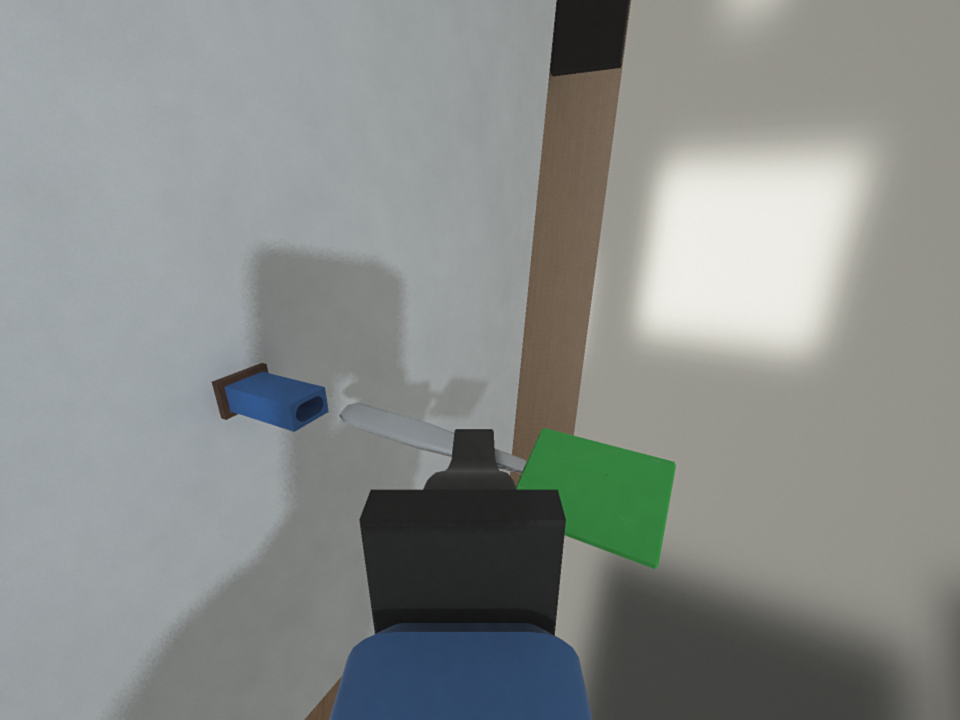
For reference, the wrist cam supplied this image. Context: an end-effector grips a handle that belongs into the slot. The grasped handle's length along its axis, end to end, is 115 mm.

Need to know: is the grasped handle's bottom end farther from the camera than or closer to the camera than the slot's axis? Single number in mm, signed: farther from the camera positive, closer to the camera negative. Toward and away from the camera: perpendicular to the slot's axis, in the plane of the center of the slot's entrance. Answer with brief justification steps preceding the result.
Leading end at [345, 411], slot at [310, 408]
Gap along the axis ≈ 15.1 mm
Pushed straight in, it lands at [316, 403]
Its miss has a component of 3.6 px farther from the camera
Scale that way ≈ 1.86 px/mm
Offset = 3.6 / 1.86 = 1.9 mm
So: 1.9

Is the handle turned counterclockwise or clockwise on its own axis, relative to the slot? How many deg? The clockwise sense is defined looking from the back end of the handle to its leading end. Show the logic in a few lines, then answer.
Across its leading end, its midline runs from [340, 417] to [349, 405]
Matched to the slot, that would run from [339, 414] to [350, 407]
So it's rolled about 23° counterclockwise
So: 23° counterclockwise

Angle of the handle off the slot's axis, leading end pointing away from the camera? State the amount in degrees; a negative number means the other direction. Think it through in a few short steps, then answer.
If it were straight, the handle would be seen about 50° from end-on
It's seen about 48° from end-on
Its back end leans 50 - 48 = 2° closer to the camera, so its leading end points farther from the camera
So: 2

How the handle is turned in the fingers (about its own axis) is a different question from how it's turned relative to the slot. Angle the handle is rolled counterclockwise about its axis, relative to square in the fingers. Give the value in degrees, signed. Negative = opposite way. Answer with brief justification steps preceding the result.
Across its leading end, its midline runs from [340, 417] to [349, 405]
Square in the fingers, that would run from [339, 414] to [350, 407]
So it's rolled about 23° counterclockwise
So: 23
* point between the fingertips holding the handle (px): [474, 445]
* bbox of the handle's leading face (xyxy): [339, 404, 350, 417]
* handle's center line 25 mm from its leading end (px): [396, 427]
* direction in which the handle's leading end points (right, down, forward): [-0.88, -0.17, 0.44]
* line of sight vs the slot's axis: 46°
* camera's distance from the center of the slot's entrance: 17.5 cm
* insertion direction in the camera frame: [-0.90, -0.16, 0.41]
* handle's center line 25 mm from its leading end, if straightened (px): [398, 425]
